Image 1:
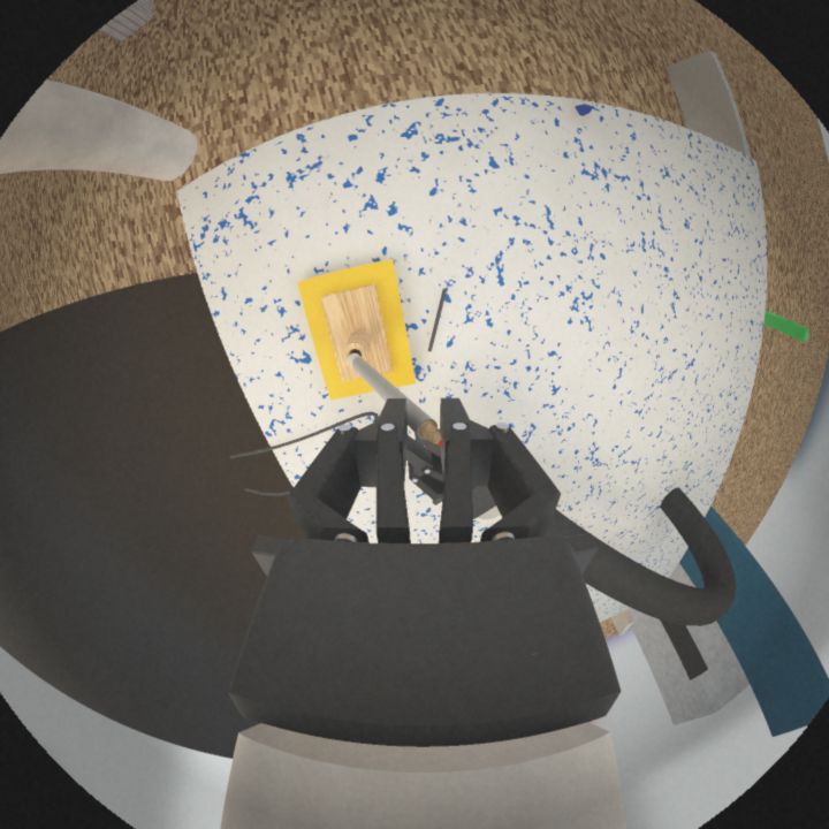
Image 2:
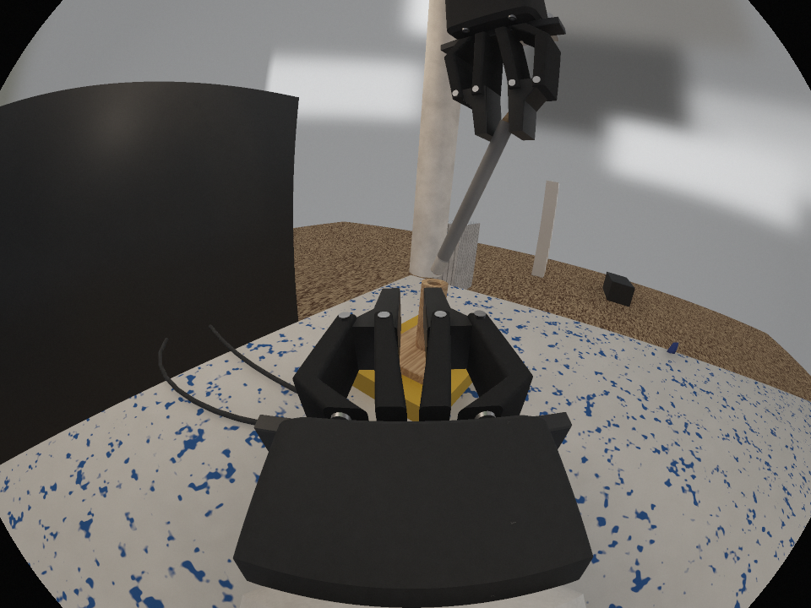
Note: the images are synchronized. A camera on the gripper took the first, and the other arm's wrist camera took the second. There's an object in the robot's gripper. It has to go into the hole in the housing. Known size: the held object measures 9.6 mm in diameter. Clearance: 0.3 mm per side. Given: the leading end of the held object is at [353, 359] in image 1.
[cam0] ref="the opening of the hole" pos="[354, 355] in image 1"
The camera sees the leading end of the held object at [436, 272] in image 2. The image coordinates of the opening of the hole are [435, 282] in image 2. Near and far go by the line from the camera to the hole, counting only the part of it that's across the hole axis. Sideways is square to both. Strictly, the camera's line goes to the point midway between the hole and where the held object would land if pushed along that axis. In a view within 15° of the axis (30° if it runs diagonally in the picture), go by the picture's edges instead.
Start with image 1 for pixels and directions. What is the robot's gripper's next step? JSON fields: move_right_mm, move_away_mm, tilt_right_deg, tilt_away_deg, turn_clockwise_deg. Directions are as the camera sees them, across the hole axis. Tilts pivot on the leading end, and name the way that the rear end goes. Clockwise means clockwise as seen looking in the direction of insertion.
{"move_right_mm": -0.1, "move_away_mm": -0.2, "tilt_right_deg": -19, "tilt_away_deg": 10, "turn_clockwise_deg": 0}
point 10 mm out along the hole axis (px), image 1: [353, 359]
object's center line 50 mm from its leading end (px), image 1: [375, 379]
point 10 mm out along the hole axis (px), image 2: [436, 270]
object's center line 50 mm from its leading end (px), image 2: [464, 213]
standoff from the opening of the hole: 8.2 mm
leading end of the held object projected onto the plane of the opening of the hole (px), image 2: [434, 282]
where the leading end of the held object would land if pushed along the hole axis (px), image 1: [354, 355]
